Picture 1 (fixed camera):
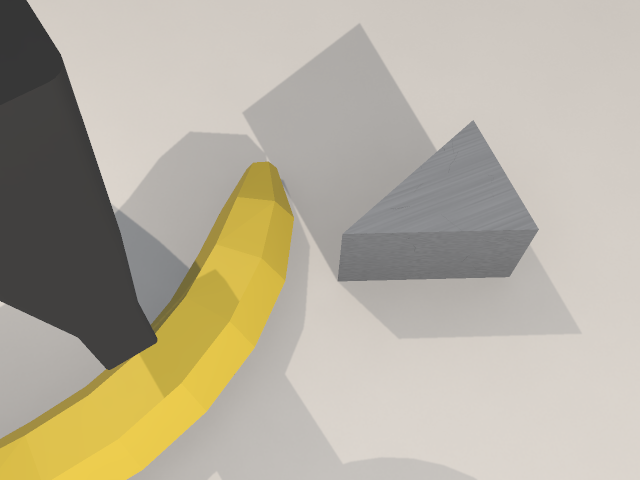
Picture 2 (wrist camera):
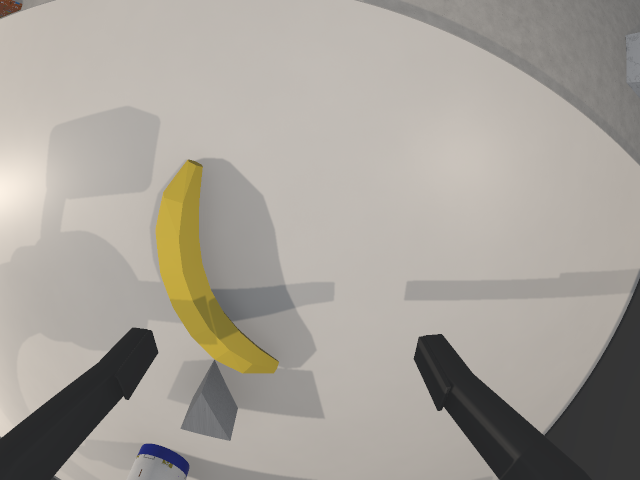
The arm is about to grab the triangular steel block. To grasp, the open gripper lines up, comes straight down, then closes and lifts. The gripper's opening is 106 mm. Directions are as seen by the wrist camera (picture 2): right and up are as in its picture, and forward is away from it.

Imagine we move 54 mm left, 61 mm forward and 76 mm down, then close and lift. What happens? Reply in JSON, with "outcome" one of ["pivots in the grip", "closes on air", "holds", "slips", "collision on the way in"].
{"outcome": "holds"}

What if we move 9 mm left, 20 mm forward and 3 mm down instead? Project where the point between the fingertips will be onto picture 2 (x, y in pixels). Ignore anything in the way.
[267, 341]

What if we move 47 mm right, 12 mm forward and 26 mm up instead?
[397, 278]

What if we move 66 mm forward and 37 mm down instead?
[296, 367]

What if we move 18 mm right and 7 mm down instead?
[329, 369]

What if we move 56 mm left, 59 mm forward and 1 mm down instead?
[202, 310]

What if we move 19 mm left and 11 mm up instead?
[231, 321]
